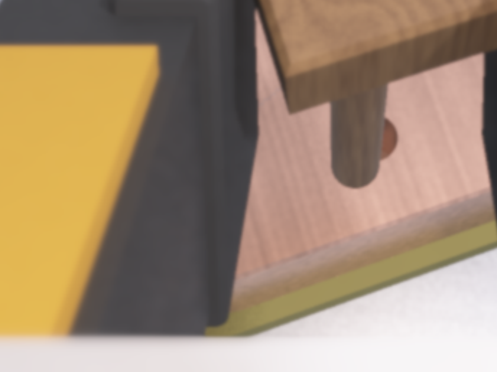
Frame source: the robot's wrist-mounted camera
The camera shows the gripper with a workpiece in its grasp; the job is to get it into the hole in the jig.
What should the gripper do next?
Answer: Move the workpiece 1.8 mm right and 7.2 mm up in the image. Then push it straight in.

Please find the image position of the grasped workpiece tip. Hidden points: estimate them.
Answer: (355, 166)

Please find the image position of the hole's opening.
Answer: (374, 137)

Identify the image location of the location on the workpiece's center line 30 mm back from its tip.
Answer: (360, 51)

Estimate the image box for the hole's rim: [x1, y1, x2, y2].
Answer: [350, 114, 397, 161]

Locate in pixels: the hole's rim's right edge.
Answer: (397, 137)

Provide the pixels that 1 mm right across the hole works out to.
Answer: 9.2

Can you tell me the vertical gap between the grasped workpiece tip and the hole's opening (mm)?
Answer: 16.5 mm

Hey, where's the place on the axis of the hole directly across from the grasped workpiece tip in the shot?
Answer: (374, 91)

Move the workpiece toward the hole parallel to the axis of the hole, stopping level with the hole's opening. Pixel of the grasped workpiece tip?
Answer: (356, 205)

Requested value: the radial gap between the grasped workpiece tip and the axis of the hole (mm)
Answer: 7.4 mm
